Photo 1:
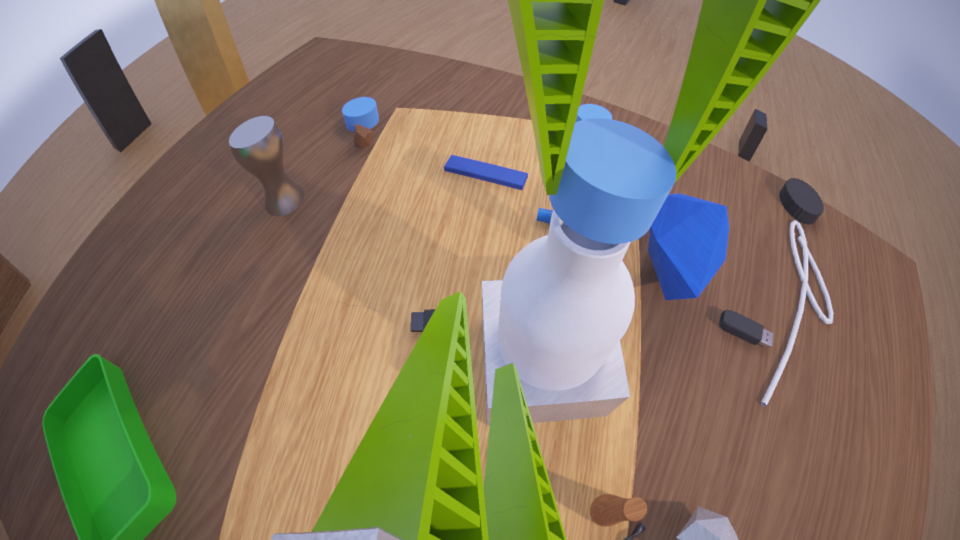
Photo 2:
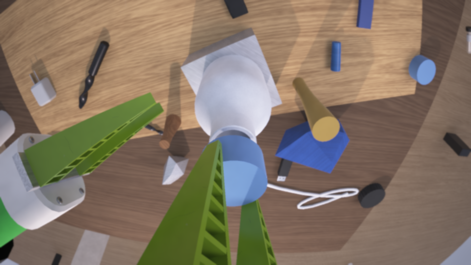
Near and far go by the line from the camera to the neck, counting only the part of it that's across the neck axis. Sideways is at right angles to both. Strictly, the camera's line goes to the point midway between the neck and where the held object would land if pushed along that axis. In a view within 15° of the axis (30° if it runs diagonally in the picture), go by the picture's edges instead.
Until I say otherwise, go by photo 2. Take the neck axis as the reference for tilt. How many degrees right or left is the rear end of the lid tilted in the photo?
2° right.

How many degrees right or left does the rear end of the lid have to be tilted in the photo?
2° left.

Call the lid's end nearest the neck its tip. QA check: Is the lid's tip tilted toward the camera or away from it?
The tip is tilted 3° toward the camera.
